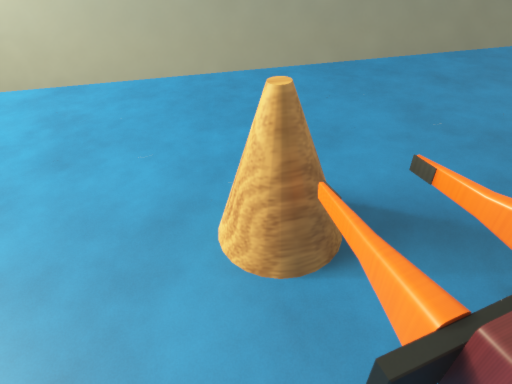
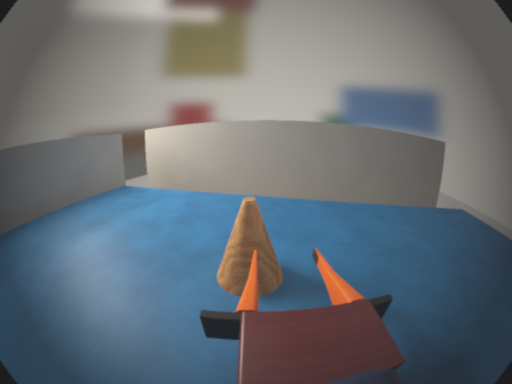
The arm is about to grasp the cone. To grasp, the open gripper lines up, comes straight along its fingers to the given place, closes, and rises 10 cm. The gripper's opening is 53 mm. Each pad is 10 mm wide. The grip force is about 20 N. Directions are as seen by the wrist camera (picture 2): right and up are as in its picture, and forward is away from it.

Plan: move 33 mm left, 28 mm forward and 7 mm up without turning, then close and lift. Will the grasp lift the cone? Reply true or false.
true

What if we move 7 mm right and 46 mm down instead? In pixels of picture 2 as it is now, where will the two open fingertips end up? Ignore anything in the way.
(264, 295) and (315, 292)

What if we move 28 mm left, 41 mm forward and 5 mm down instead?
(233, 246) and (279, 246)

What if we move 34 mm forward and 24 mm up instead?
(257, 223) and (304, 222)

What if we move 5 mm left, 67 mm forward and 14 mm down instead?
(253, 247) and (294, 247)
